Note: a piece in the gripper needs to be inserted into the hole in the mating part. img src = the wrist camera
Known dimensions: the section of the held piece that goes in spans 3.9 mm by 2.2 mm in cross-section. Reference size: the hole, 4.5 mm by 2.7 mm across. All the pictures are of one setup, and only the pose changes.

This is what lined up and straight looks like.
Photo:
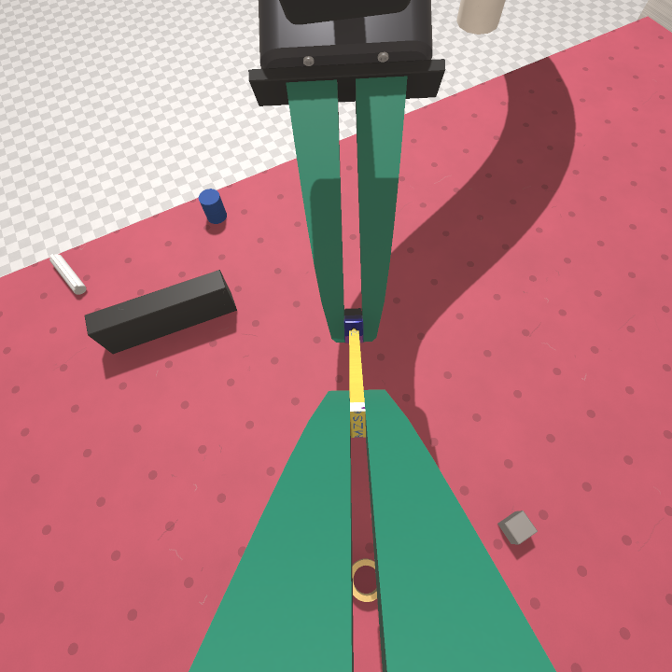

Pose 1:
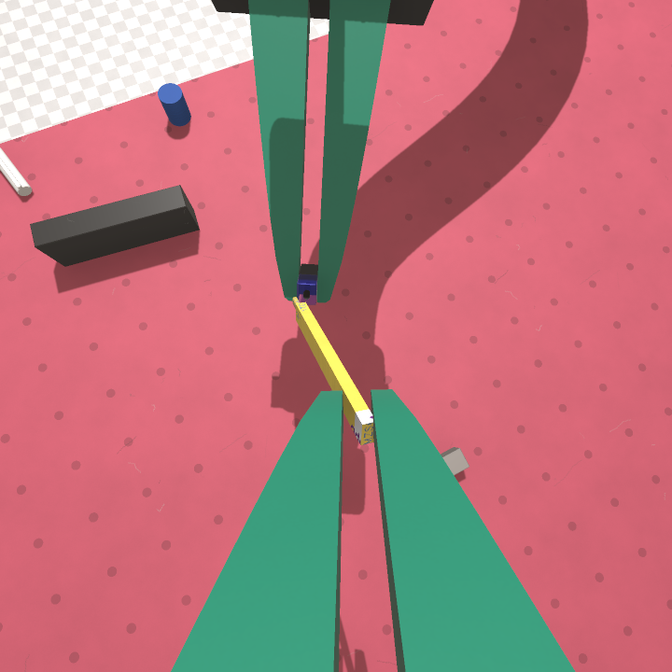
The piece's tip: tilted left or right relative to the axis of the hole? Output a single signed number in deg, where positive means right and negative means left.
-20
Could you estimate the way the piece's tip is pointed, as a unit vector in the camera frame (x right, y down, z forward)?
[-0.33, -0.52, 0.79]

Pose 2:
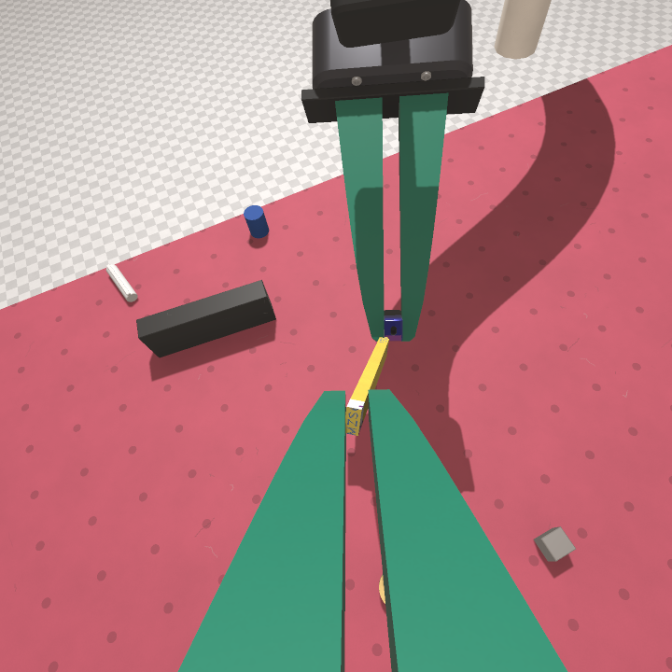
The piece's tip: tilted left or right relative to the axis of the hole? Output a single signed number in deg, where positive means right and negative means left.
7
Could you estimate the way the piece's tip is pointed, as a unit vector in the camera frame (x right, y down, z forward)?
[0.22, -0.26, 0.94]

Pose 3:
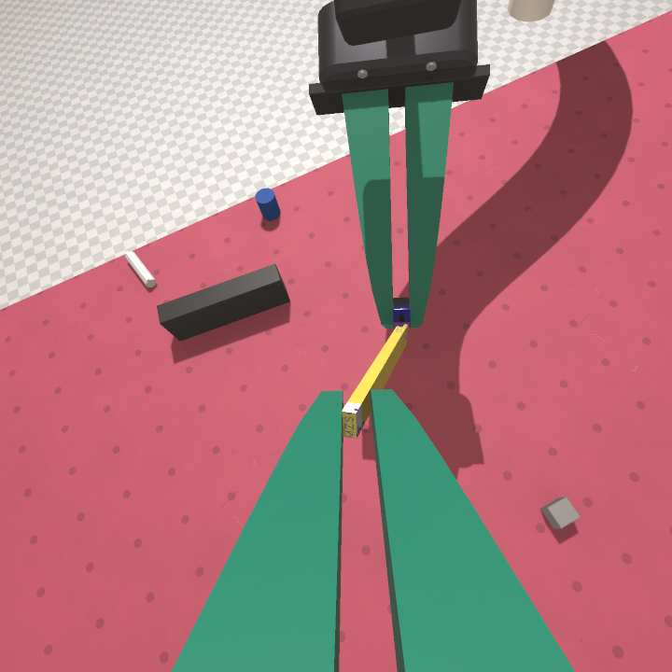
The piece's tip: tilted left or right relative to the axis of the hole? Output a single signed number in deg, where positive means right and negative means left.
12
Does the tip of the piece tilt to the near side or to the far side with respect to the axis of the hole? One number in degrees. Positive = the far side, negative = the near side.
-1
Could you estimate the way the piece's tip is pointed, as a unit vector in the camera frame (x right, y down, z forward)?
[0.34, -0.34, 0.88]

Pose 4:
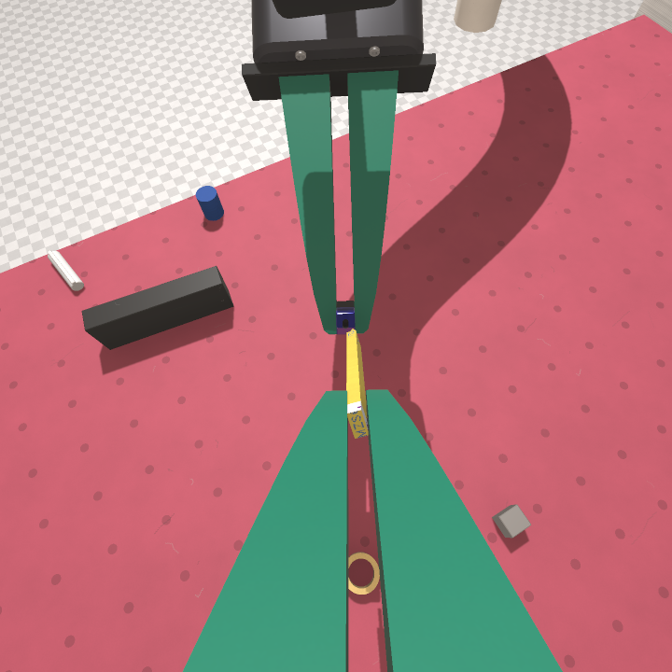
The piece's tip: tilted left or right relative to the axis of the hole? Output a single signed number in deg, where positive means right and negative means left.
0
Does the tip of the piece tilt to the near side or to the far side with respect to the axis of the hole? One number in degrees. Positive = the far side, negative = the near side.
0
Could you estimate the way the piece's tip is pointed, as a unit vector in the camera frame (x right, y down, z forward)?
[0.02, -0.31, 0.95]

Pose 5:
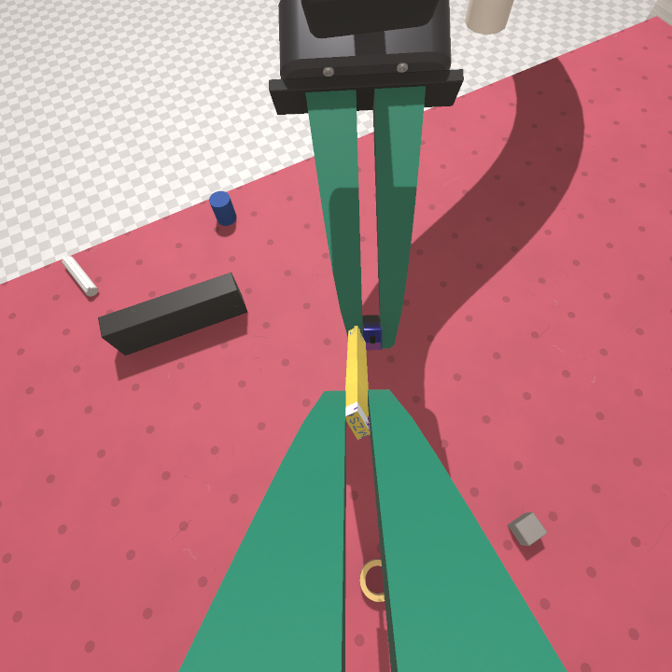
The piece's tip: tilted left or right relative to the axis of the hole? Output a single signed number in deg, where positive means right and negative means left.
1
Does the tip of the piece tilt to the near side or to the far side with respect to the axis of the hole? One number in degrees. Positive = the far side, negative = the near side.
-1
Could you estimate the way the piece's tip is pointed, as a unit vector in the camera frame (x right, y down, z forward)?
[0.05, -0.34, 0.94]

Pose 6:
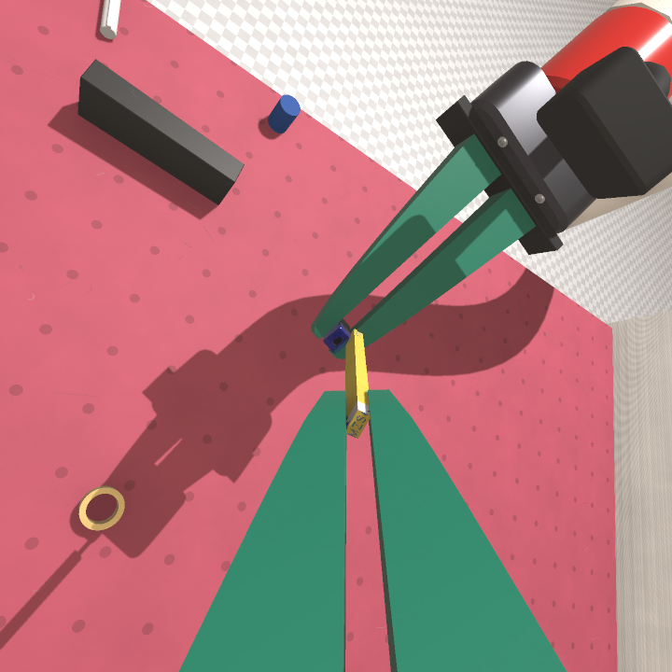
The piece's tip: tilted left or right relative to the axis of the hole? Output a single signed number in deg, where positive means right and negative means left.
2
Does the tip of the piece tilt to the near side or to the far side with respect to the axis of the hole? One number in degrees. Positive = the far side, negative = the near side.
-1
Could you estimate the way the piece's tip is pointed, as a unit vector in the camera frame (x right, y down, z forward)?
[0.03, -0.31, 0.95]
